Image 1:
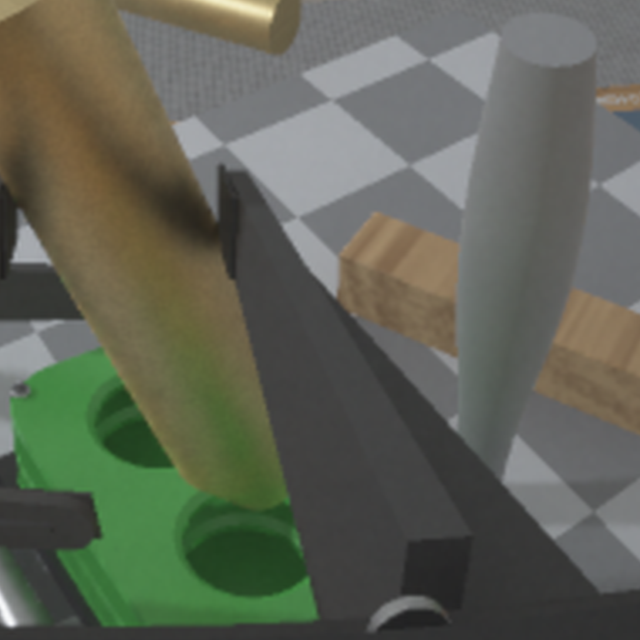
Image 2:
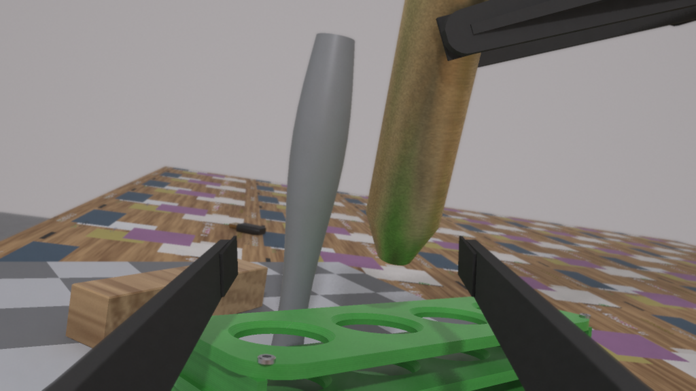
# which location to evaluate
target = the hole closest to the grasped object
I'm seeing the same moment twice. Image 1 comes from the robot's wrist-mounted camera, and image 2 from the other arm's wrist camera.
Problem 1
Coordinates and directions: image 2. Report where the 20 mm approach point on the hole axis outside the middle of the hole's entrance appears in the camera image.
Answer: (381, 269)

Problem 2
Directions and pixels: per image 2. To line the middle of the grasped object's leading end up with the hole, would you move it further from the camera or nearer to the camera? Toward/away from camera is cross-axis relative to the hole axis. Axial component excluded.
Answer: Nearer

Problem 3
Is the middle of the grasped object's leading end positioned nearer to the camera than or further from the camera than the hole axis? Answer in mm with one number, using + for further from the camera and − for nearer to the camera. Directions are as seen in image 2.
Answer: 1.5

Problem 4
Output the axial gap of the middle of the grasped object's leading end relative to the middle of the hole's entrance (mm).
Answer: 25.1 mm

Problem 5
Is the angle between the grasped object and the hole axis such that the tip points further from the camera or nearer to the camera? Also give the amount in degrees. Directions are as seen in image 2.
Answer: Further, 22 deg

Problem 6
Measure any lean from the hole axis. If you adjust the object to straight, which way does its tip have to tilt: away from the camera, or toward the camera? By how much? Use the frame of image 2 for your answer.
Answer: Toward the camera, 22 degrees

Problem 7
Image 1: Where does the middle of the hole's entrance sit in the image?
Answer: (251, 535)

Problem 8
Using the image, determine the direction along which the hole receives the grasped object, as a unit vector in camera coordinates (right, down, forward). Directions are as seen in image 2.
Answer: [-0.08, 1.00, -0.01]

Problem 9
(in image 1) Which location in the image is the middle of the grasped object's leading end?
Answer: (264, 483)

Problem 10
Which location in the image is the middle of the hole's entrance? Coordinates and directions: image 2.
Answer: (376, 322)

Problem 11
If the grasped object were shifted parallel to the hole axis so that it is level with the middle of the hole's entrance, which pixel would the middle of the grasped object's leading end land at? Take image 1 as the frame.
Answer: (254, 553)

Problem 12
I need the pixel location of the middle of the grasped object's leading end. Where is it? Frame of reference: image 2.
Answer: (394, 256)

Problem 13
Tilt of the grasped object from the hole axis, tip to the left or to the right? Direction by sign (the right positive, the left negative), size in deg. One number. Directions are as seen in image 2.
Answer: -6

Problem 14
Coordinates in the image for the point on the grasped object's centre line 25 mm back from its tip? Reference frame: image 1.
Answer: (225, 410)

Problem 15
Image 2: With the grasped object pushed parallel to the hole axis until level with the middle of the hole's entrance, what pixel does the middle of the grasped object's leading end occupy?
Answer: (389, 323)

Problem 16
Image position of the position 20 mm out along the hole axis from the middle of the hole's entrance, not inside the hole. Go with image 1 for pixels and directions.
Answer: (259, 481)

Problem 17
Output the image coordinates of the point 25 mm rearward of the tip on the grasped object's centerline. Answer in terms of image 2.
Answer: (407, 196)
